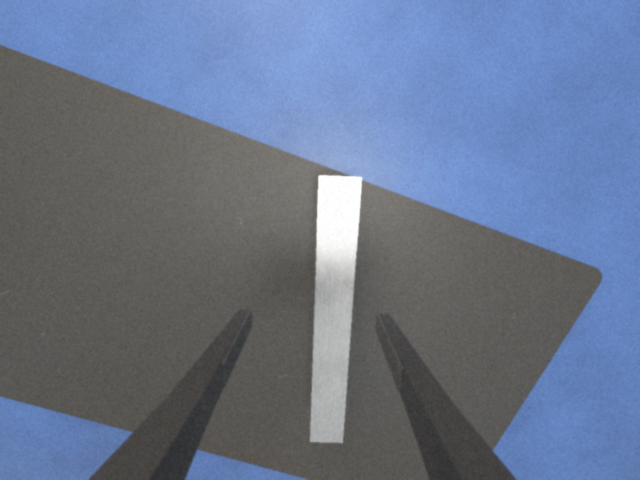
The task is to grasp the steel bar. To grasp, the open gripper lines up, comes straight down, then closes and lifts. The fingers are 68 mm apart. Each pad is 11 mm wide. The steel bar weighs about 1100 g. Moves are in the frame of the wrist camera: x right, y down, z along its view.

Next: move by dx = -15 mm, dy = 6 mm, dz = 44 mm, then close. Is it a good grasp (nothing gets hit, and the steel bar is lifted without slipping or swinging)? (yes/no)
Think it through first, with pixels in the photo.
Open fingertips: (246, 307) and (341, 310)
Their height above the table: 14 mm
Way in: a finger hits the steel bar at (344, 330).
Answer: no

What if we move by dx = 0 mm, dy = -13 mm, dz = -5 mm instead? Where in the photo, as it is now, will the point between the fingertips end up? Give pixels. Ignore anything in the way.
(314, 298)
